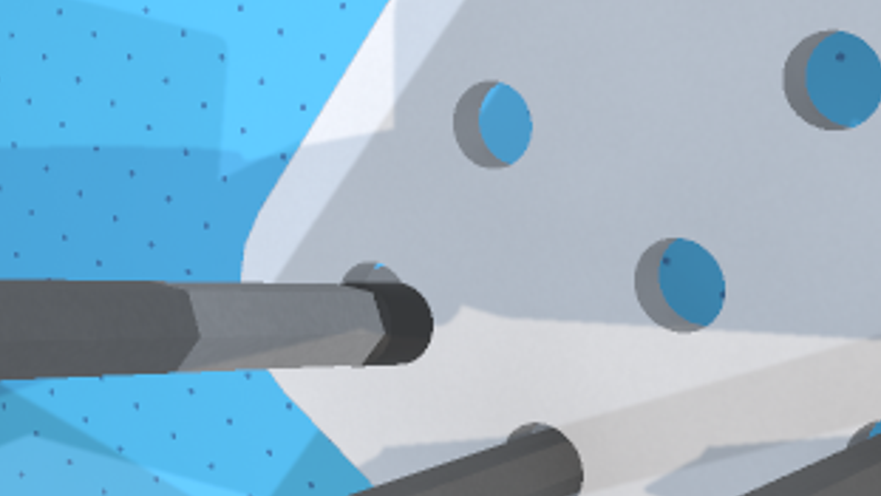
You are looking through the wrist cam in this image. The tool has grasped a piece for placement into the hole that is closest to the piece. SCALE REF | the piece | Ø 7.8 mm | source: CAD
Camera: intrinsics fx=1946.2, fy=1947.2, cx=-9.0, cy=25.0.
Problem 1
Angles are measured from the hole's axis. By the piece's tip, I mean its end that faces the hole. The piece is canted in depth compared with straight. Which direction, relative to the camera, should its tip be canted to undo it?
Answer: Toward the camera
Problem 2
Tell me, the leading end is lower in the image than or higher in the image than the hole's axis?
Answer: higher
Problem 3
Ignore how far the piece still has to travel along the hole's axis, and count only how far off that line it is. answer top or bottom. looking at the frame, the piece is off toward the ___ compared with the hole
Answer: top
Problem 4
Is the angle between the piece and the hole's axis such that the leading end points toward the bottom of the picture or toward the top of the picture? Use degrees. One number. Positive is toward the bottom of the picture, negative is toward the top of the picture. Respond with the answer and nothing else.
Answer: 6
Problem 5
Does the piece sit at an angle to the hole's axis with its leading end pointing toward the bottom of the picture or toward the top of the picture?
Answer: down
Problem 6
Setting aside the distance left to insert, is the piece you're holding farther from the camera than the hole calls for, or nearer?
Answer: Farther
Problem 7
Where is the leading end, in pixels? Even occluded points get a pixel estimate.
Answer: [402, 323]
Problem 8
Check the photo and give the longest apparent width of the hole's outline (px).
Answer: 98
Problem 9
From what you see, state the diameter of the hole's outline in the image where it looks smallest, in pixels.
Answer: 87
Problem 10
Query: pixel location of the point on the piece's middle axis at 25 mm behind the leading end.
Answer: [251, 325]
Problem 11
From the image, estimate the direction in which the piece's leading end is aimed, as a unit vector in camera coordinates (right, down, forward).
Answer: [0.67, 0.10, 0.73]
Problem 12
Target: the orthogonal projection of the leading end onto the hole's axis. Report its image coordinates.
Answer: [478, 336]
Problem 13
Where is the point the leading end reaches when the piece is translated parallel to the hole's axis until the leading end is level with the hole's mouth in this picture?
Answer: [608, 275]
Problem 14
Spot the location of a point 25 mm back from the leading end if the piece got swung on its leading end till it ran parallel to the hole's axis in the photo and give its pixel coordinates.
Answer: [243, 360]
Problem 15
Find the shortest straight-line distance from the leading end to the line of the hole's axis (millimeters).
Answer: 8.2
